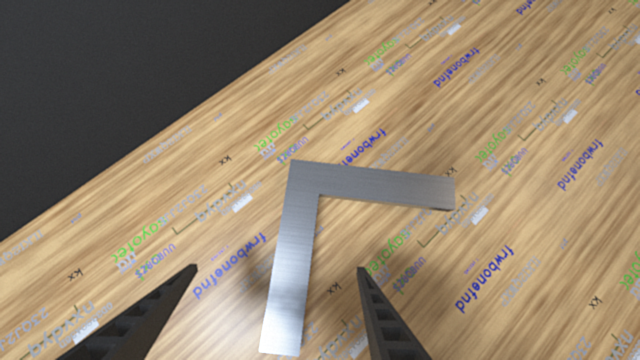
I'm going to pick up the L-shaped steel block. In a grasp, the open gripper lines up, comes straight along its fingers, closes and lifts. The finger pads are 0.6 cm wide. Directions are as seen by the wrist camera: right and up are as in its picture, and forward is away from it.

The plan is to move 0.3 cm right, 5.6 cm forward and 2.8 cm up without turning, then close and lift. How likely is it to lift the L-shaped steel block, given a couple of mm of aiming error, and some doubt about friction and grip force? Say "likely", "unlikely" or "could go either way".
could go either way

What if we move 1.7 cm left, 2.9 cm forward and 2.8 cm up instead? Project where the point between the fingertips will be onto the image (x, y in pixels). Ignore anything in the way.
(261, 217)

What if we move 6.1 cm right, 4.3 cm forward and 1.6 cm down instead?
(360, 269)

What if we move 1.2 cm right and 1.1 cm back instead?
(294, 275)
